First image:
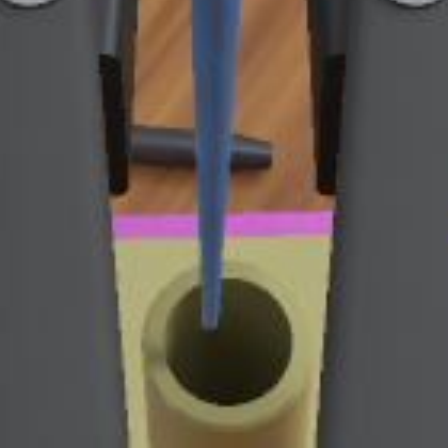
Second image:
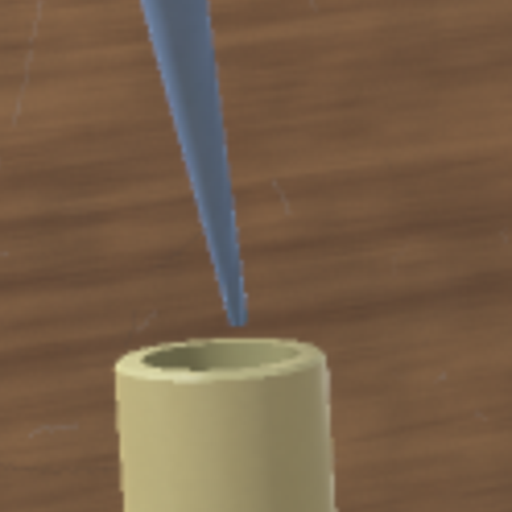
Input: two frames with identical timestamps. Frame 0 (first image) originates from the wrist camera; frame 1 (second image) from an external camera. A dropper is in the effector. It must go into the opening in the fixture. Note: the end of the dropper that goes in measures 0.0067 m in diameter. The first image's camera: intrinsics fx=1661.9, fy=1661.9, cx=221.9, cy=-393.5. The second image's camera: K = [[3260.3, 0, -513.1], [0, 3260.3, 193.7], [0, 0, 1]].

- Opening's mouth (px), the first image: (227, 340)
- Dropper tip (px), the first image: (210, 324)
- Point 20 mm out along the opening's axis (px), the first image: (228, 225)
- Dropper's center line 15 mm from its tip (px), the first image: (212, 161)
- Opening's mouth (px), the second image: (219, 356)
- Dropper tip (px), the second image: (238, 320)
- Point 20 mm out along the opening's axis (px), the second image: (202, 86)
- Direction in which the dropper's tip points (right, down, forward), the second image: [0.28, 0.75, 0.60]
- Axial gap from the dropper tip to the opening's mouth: 2.7 mm
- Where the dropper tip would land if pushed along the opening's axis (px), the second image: (240, 355)
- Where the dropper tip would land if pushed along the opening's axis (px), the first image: (210, 338)
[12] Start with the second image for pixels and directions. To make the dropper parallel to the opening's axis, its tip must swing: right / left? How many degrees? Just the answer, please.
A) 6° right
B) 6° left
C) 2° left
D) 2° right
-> B
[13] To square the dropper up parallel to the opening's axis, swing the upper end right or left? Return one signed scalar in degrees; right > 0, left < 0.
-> 6
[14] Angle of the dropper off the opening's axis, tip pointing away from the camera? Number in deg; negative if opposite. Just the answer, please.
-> 33
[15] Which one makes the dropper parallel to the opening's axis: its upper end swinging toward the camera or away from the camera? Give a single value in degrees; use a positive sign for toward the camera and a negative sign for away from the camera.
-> -33
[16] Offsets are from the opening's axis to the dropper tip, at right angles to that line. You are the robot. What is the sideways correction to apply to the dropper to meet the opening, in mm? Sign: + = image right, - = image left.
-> -1.5 mm
